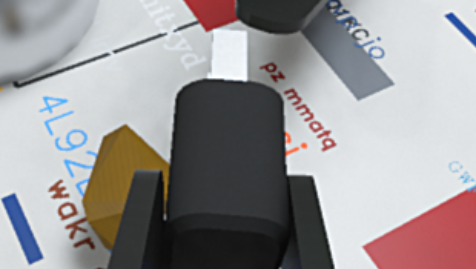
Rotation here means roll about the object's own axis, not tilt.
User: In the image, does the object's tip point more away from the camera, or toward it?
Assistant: away

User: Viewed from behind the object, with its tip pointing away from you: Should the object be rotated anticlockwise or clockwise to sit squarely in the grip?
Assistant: anticlockwise

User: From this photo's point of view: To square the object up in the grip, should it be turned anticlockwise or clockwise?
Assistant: anticlockwise
